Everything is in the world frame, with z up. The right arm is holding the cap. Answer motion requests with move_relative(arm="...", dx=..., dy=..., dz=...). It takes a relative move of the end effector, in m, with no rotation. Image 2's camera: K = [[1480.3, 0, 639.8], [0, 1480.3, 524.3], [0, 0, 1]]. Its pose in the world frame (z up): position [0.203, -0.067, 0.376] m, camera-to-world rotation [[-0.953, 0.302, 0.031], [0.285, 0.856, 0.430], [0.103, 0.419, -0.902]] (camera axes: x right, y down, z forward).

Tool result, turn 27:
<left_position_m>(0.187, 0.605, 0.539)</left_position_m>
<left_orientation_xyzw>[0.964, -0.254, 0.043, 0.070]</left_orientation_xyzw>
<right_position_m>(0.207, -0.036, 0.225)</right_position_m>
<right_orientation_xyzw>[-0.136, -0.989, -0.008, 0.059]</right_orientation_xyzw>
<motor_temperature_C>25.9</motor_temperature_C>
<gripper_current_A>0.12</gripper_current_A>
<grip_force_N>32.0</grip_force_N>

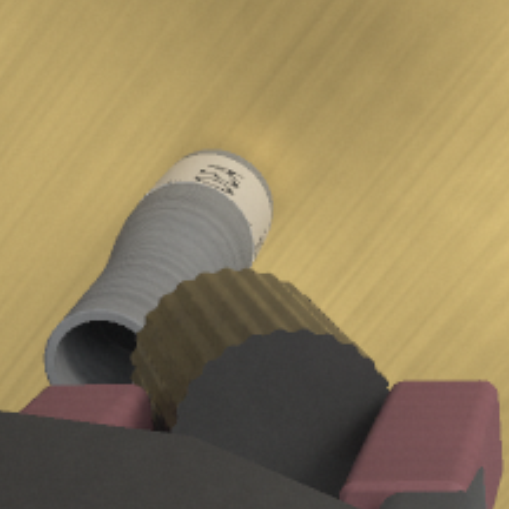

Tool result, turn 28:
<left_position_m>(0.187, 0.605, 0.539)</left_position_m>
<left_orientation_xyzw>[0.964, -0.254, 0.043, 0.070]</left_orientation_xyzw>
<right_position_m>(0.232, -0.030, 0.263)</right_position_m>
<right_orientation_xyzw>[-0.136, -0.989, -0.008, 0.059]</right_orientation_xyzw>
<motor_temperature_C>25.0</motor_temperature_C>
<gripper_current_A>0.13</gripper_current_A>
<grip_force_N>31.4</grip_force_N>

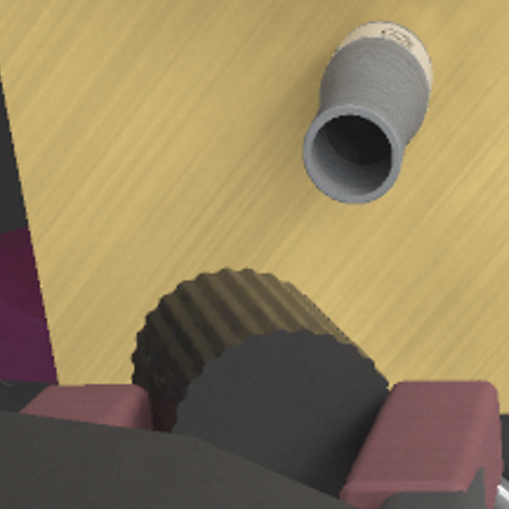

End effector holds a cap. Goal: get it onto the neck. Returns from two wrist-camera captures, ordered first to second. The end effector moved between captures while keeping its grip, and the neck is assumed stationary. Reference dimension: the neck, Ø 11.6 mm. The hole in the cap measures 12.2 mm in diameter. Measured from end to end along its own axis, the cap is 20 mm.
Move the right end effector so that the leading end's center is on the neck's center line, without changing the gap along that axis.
move_relative(arm="right", dx=-0.009, dy=-0.006, dz=0.000)
